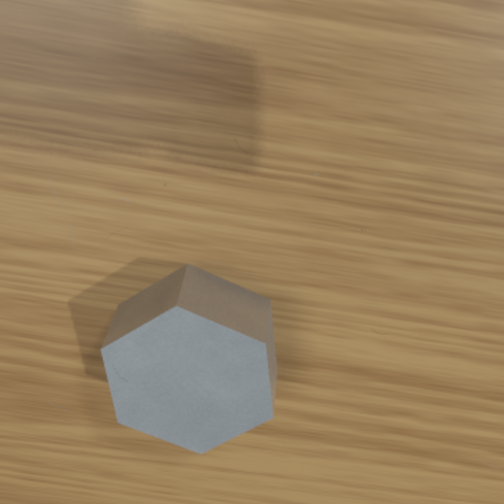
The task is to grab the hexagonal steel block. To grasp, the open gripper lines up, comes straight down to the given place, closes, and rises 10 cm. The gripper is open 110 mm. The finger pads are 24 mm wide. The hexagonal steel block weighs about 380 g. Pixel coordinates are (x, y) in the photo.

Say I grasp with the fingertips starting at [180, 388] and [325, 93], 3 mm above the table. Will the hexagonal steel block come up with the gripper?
No.
